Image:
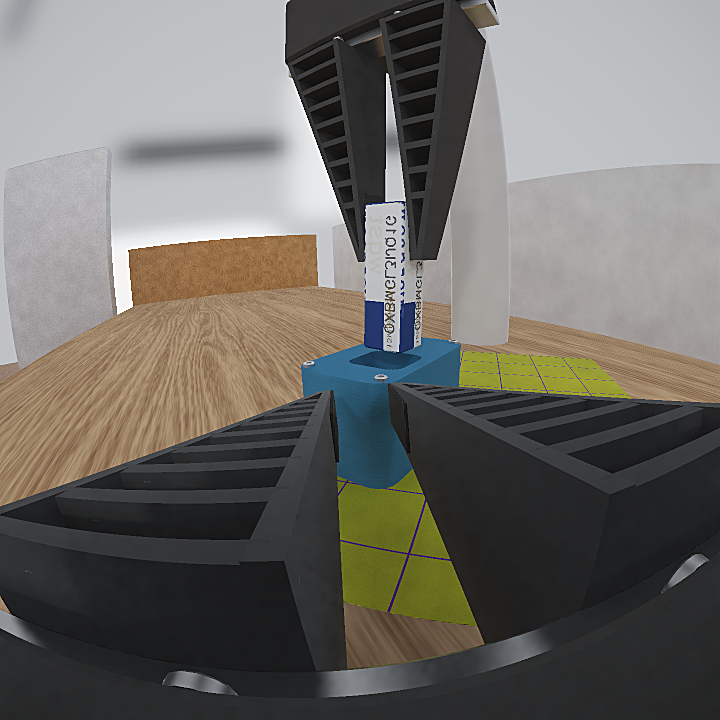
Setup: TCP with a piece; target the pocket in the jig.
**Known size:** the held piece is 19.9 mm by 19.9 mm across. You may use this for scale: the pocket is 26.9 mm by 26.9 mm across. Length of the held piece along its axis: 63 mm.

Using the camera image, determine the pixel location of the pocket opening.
(386, 359)

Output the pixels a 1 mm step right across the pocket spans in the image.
2.2

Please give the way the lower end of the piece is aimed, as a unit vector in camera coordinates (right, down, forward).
[0.00, 0.96, 0.27]

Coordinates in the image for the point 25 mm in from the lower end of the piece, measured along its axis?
(394, 290)

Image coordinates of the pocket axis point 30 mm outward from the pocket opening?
(384, 292)

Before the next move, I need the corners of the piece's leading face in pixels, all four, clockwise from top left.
(364, 347), (386, 340), (420, 345), (399, 353)

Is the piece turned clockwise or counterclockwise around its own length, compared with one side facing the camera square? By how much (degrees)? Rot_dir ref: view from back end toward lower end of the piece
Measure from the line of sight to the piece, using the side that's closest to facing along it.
32° clockwise

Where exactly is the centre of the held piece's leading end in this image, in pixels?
(392, 346)

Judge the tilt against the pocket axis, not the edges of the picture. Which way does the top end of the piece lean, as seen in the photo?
Right

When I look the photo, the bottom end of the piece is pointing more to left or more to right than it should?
left
